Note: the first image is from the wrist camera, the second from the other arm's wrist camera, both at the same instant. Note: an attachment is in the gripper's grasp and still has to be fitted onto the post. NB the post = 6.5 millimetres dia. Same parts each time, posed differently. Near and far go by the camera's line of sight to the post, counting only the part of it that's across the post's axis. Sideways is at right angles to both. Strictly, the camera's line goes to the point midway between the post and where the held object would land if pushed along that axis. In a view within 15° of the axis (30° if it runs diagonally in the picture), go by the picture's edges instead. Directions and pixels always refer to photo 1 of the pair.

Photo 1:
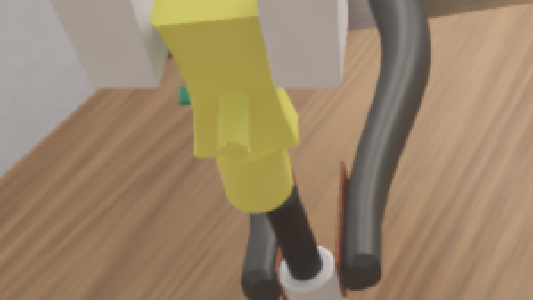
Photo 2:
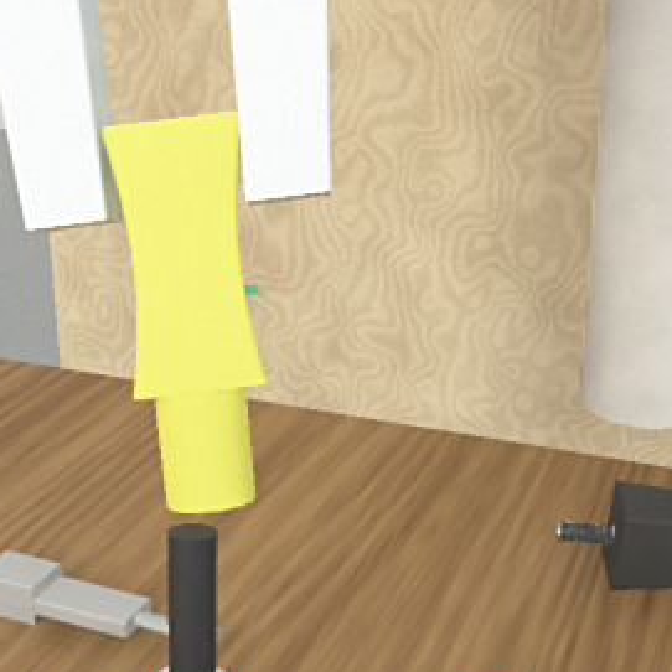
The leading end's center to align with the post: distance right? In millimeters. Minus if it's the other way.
2
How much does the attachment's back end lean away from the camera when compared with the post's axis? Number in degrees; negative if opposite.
-8.0
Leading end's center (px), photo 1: (259, 186)
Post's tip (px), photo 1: (279, 195)
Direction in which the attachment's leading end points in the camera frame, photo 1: [0.00, 0.65, 0.76]
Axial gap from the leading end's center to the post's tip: 4 mm

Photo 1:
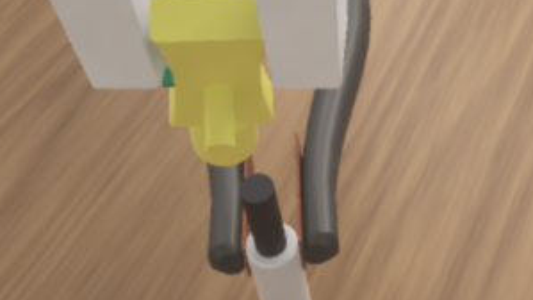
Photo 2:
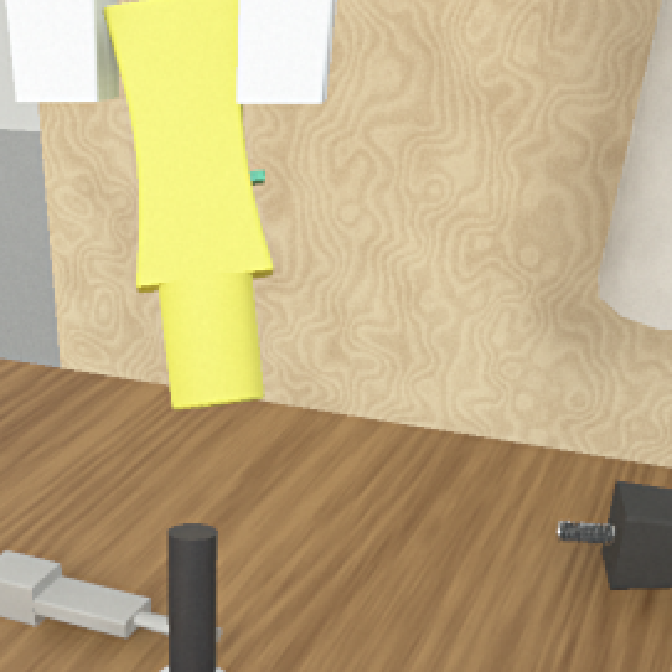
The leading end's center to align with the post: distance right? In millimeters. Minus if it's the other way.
3
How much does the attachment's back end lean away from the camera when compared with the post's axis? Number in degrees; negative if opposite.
-15.7
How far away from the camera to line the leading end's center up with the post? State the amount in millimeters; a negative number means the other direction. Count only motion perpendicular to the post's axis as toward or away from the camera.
-1
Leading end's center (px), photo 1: (225, 136)
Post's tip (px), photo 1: (256, 187)
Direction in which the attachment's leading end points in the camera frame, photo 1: [-0.16, 0.42, 0.89]
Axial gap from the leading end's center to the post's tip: 16 mm

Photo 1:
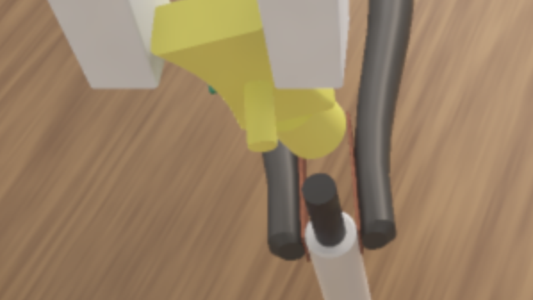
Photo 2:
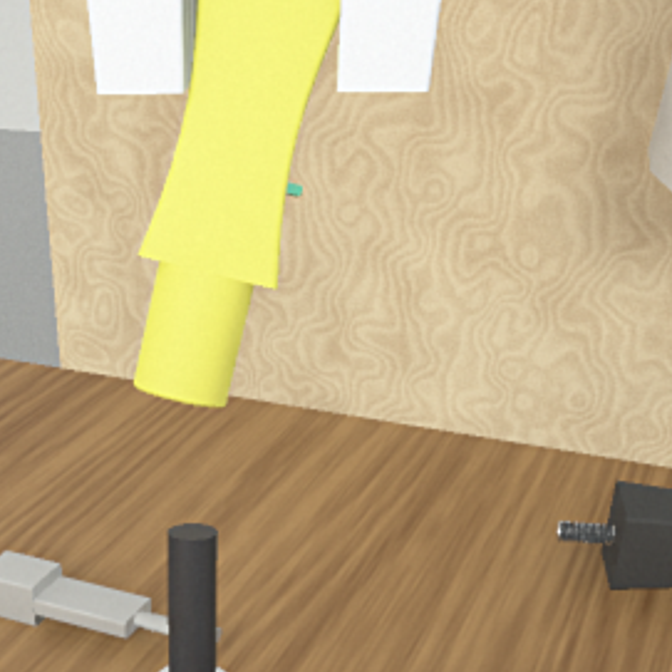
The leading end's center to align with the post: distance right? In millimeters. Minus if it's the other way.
-2
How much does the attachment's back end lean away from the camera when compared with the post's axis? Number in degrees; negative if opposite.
-5.1
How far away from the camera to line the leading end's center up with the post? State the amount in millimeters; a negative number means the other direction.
-2
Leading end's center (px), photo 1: (315, 128)
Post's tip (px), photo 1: (318, 188)
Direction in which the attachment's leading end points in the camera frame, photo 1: [0.21, 0.38, 0.90]
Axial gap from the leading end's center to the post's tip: 18 mm

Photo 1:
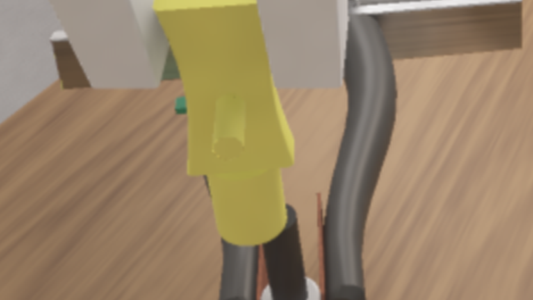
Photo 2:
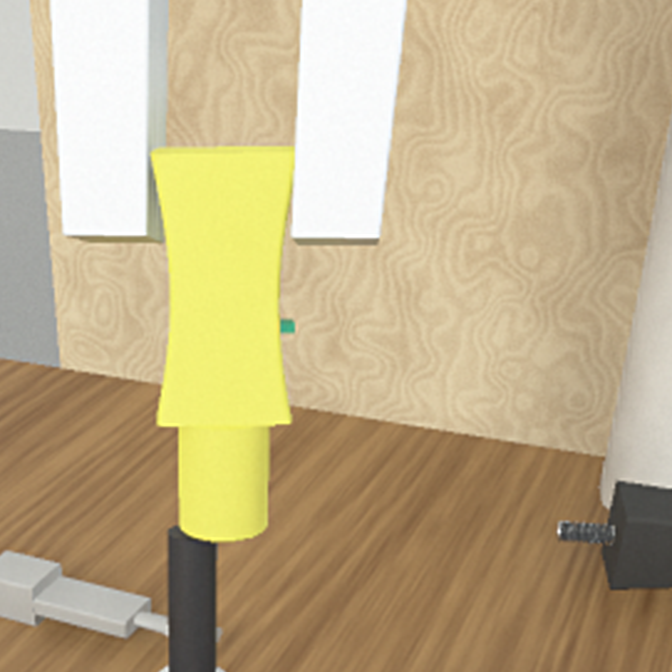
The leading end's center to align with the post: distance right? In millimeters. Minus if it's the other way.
4
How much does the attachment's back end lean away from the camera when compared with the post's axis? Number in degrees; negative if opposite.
3.0
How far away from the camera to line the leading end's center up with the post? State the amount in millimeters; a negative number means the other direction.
0
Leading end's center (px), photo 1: (252, 222)
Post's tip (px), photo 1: (276, 217)
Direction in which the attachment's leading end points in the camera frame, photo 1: [0.00, 0.80, 0.60]
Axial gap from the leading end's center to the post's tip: 0 mm

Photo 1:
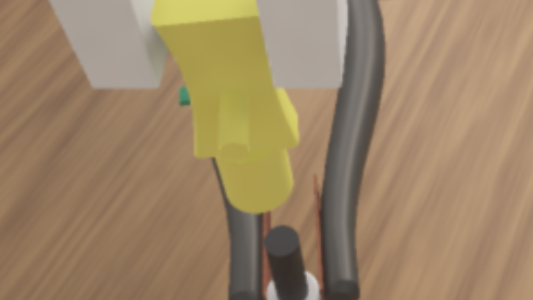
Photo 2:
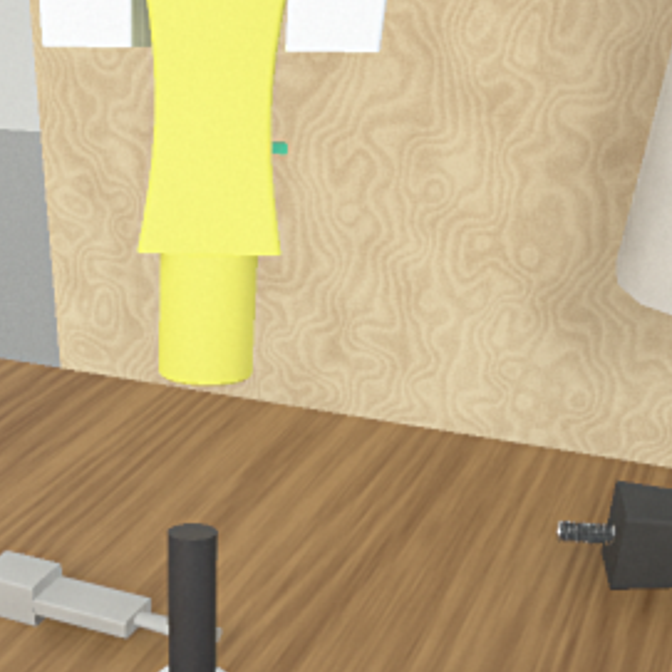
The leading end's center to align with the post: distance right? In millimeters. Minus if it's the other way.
2
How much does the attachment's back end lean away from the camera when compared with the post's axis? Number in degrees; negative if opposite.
2.8
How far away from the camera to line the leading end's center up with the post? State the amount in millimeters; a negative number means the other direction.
0
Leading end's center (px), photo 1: (259, 186)
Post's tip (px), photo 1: (281, 240)
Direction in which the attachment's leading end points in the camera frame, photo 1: [0.00, 0.65, 0.76]
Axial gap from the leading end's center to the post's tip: 20 mm
